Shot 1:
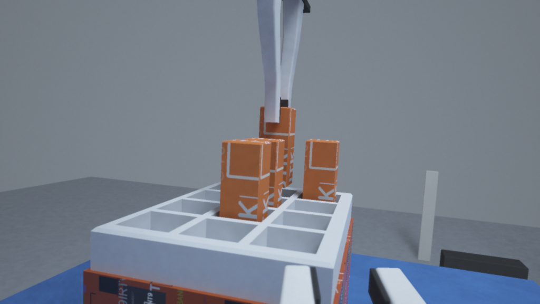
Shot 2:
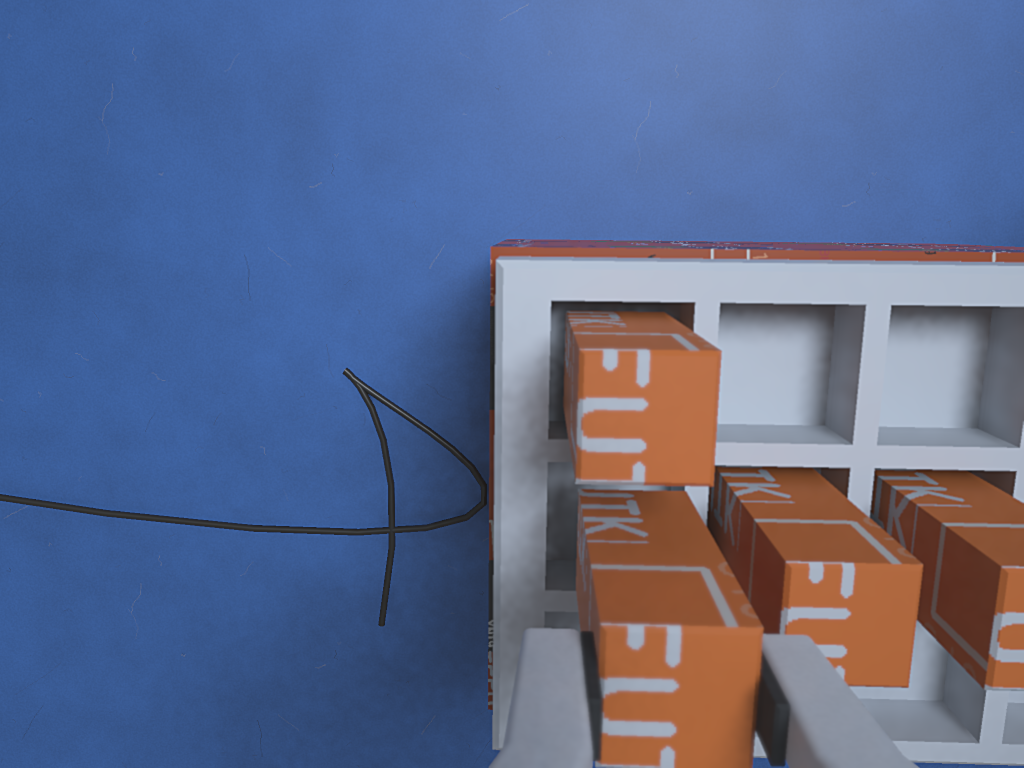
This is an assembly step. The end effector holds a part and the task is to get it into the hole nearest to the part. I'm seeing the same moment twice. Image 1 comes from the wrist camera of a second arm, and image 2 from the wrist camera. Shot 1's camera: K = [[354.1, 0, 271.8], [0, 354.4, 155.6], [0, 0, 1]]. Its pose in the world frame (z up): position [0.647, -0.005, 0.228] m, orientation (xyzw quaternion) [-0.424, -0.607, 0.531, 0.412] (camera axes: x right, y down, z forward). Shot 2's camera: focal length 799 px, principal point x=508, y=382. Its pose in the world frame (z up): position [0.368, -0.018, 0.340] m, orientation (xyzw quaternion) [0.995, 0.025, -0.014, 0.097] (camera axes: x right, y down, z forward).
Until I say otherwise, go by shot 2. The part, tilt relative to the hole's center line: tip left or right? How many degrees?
0°

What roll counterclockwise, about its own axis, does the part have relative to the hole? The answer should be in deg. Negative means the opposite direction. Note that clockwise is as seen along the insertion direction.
0

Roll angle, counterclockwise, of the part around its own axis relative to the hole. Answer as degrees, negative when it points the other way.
0

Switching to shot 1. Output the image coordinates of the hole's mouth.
x=275, y=191

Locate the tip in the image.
x=274, y=184

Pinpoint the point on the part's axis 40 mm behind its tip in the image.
x=277, y=132

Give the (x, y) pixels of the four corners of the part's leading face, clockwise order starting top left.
x=257, y=185, x=265, y=181, x=290, y=183, x=284, y=188

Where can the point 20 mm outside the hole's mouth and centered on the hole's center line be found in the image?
x=276, y=166

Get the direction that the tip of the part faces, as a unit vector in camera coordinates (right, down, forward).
[-0.05, 0.99, 0.09]

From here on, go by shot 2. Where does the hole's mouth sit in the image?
x=614, y=528

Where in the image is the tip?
x=629, y=539

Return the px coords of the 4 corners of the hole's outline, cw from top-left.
x=547, y=461, x=686, y=464, x=679, y=593, x=544, y=590

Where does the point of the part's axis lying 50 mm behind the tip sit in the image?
x=668, y=669

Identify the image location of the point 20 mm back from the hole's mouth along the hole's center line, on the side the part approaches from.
x=624, y=567

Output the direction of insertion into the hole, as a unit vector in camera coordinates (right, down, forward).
[0.03, -0.19, 0.98]

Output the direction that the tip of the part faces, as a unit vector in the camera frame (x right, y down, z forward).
[0.03, -0.19, 0.98]

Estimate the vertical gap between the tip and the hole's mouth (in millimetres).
6 mm

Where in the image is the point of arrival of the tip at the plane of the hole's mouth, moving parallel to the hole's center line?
x=626, y=528

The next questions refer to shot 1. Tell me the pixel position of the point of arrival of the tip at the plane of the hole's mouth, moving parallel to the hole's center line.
x=274, y=192

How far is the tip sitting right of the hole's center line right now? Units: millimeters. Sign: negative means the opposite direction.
-1
